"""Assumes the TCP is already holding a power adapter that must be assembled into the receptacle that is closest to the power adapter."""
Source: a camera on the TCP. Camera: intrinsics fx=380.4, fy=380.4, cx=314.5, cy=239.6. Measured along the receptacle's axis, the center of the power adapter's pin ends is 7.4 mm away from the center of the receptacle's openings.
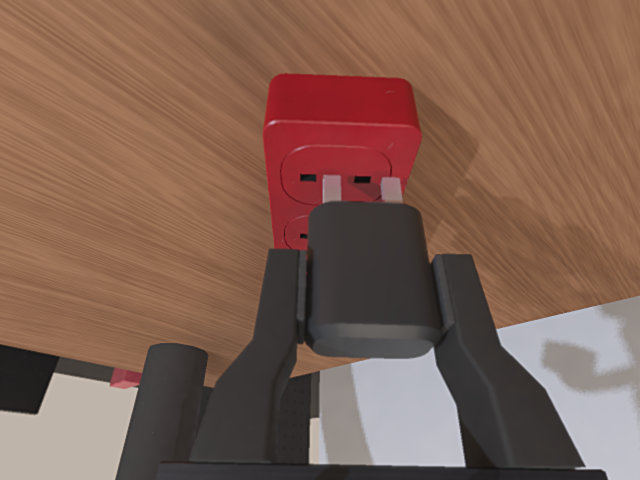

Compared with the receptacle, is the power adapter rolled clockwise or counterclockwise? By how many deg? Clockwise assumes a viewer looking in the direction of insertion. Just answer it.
0°

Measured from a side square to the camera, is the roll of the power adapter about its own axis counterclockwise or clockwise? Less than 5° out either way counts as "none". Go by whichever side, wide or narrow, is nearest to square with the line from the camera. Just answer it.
clockwise

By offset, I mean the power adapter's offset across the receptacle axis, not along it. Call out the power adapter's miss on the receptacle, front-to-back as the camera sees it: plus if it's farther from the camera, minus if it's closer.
-7.0 mm

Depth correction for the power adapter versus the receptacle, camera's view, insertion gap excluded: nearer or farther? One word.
farther

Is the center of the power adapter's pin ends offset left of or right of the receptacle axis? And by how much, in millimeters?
right, 9.9 mm

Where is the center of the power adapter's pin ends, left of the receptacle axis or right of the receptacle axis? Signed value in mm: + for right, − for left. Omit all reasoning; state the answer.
9.9

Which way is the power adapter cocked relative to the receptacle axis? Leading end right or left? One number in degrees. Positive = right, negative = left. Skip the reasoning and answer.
0
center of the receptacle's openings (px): [335, 178]
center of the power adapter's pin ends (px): [360, 179]
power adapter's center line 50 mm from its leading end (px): [368, 301]
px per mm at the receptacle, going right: 2.5
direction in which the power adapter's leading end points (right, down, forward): [0.02, -0.84, 0.55]
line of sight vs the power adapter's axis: 48°
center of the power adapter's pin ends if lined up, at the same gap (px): [335, 192]
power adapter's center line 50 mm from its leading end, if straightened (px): [368, 301]
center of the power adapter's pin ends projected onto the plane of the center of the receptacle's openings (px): [359, 165]
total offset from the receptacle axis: 12.1 mm
